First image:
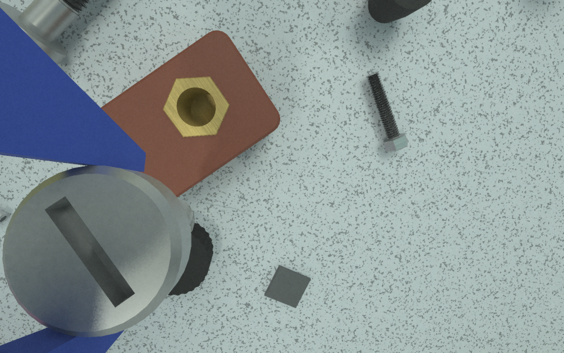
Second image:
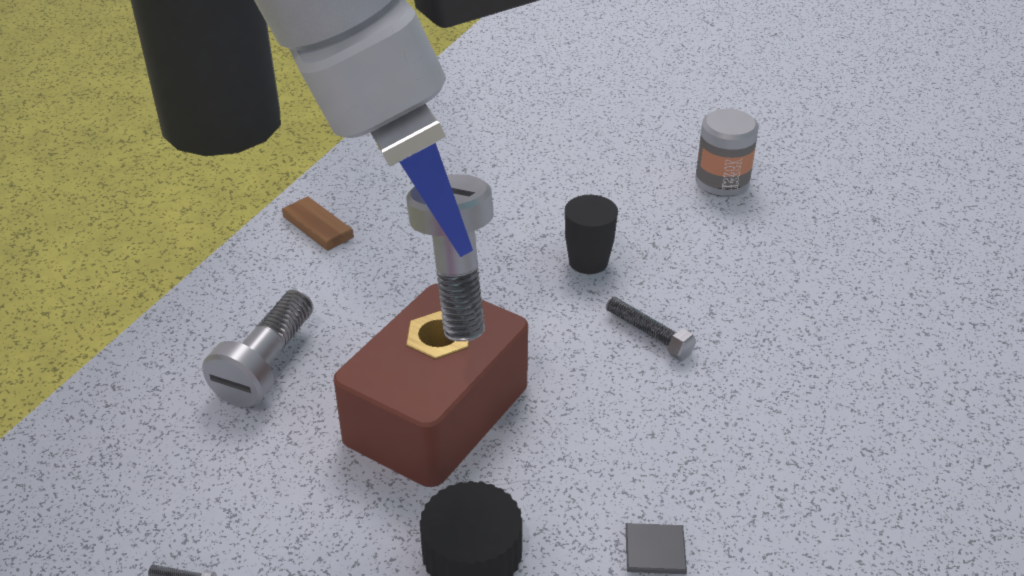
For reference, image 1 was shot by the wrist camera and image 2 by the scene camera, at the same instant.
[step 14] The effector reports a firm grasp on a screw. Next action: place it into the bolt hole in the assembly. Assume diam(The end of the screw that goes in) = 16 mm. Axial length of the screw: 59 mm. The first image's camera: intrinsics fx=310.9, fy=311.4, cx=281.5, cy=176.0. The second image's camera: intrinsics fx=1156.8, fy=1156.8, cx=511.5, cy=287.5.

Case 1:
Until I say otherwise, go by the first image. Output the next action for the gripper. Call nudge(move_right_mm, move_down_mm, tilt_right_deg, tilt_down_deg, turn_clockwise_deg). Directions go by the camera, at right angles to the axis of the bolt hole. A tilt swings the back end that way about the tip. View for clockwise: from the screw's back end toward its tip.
nudge(3.8, -41.5, 0, 12, 0)
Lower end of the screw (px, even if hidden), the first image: [173, 220]
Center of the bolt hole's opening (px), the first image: [196, 107]
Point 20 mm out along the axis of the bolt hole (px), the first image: [187, 104]
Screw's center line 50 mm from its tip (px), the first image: [111, 243]
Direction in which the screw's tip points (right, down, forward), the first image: [-0.10, 0.04, 0.99]
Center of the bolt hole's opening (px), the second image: [438, 333]
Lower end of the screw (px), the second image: [464, 331]
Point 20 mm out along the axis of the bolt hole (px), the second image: [436, 297]
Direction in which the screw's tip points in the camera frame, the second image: [0.08, 0.87, 0.48]
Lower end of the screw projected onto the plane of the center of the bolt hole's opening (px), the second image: [466, 400]
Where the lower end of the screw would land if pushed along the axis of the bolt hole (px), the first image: [192, 196]
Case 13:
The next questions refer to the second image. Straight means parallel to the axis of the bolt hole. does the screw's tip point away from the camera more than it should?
no
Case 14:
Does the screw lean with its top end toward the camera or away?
away
